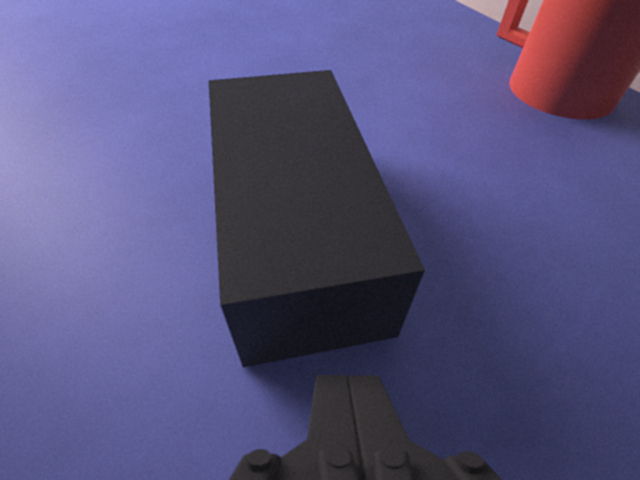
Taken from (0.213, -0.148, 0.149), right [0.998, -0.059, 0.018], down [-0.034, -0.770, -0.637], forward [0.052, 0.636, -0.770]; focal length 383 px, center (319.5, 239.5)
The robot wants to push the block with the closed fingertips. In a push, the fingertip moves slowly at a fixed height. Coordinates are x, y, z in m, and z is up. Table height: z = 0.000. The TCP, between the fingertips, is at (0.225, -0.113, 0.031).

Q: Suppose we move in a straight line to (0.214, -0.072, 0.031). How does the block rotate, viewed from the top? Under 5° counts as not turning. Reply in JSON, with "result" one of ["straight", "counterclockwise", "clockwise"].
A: {"result": "straight"}

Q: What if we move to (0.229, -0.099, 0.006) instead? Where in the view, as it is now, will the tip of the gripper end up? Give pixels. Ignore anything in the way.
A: (348, 383)

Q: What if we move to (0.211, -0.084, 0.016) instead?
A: (300, 334)
